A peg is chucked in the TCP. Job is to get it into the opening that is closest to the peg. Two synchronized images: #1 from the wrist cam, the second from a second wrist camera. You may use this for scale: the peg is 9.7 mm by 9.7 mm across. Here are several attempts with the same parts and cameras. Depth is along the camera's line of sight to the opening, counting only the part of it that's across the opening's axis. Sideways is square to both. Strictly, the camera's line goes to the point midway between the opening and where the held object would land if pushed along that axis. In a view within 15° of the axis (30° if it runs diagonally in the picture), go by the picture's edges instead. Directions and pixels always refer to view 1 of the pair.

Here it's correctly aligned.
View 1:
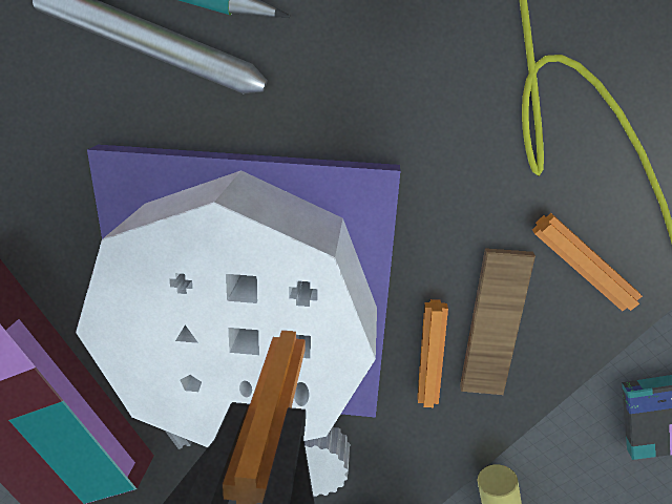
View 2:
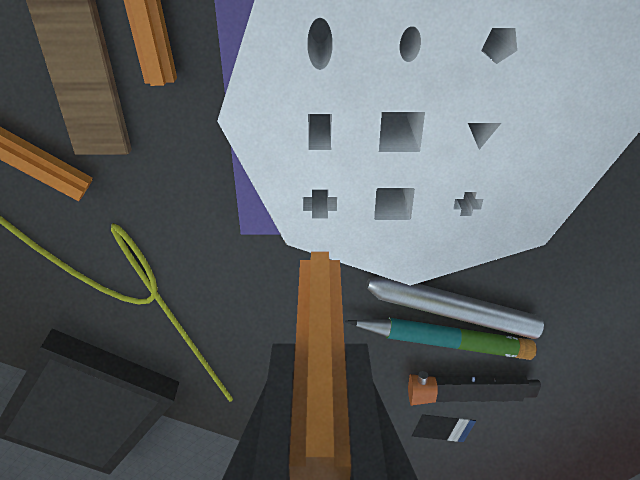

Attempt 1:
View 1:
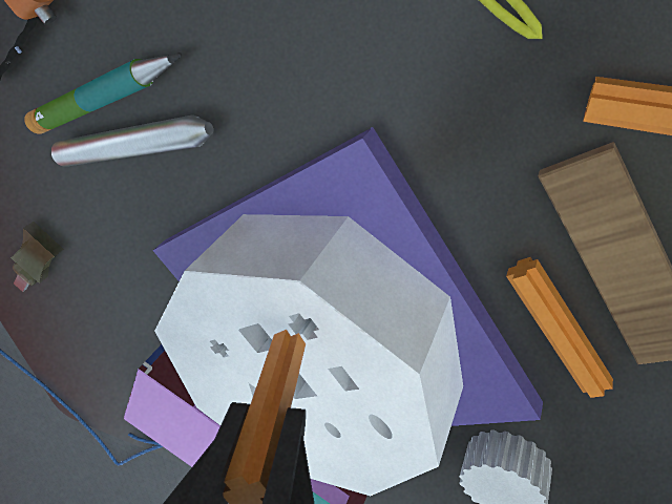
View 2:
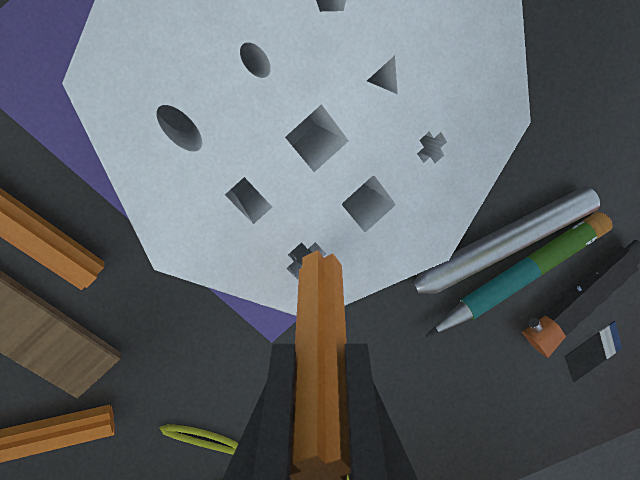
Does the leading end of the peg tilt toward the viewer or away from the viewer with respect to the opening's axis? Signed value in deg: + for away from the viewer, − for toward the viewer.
20
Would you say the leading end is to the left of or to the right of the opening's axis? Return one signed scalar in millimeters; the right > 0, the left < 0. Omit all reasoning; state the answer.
-1
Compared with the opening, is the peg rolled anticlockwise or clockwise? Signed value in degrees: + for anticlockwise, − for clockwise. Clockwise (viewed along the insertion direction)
-6
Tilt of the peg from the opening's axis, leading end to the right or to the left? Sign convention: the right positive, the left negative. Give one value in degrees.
-11
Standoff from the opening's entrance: 7 mm
